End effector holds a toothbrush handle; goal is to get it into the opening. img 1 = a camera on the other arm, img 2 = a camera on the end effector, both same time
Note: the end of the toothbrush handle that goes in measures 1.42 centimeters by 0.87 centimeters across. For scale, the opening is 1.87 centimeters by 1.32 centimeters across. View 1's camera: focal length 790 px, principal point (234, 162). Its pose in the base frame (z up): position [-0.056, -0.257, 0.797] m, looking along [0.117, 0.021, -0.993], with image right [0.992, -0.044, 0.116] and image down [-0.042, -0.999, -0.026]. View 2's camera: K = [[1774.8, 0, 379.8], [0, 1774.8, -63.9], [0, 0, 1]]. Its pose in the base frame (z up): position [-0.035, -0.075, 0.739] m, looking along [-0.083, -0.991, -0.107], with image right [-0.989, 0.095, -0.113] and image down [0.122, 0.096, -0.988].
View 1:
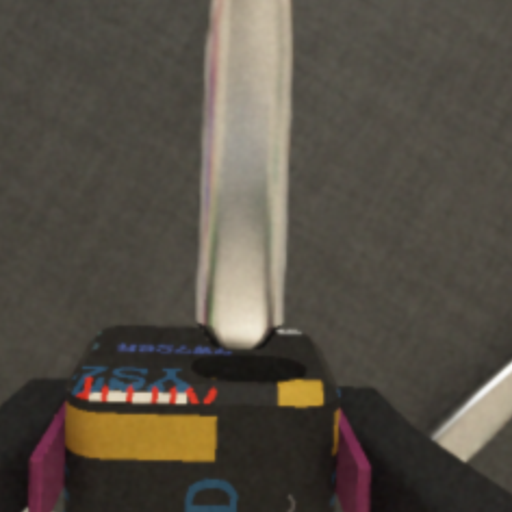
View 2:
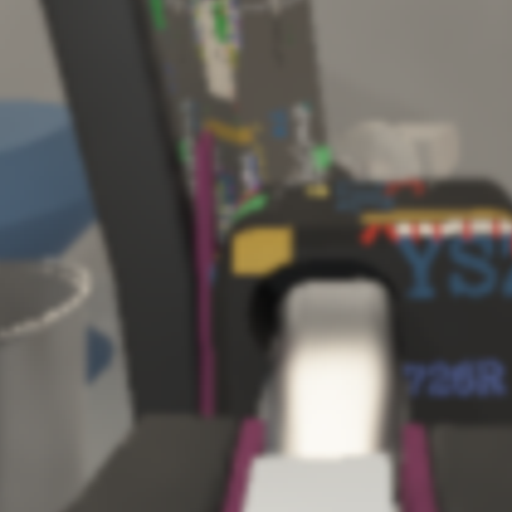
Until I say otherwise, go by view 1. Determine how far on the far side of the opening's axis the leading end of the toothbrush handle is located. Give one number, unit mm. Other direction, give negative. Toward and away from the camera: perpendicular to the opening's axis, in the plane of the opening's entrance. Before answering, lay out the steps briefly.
View 1: leading end at (237, 344), opening at (249, 367)
View 2: leading end at (338, 311), opening at (323, 312)
Let g be the gap along the axis, d the offset away from view 1's camera, and s the offset to the right in view 1
s ≈ -1.9 mm
In view 1 it looks 3.5 mm out along the axis: 0.95 g + 0.32 d = 3.5
In view 2 it looks -0.3 mm out along the axis: 0.22 g + 0.97 d + 0.06 s = -0.3
Solving: g = 4.1 mm, d = -1.1 mm
=> -1.1

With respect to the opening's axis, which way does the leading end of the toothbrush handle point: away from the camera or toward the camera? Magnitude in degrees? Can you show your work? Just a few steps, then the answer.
If it were straight, the toothbrush handle would be seen about 73° from end-on
It's seen about 73° from end-on
Its back end leans 73 - 73 = 0°
=> 0°
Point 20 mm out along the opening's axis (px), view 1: (253, 243)
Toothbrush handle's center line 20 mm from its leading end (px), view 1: (242, 218)
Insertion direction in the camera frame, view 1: [-0.04, 1.00, 0.07]
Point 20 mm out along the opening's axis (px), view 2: (320, 352)
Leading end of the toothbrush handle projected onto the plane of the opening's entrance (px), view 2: (339, 304)
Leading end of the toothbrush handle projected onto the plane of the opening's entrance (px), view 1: (236, 369)
